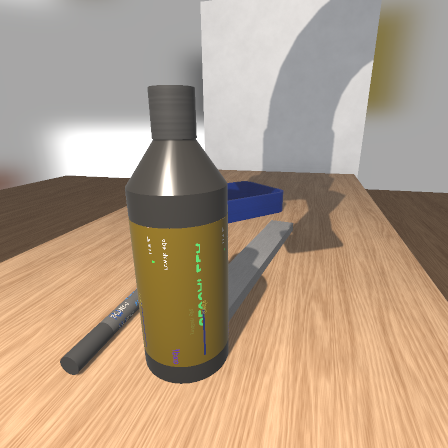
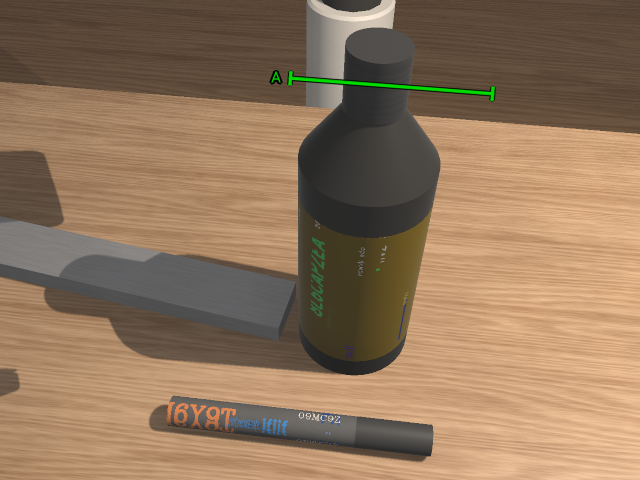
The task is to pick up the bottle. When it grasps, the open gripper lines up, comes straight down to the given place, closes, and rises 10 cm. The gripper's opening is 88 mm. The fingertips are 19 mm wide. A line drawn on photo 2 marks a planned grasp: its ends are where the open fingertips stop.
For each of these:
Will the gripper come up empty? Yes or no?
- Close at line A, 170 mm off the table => No
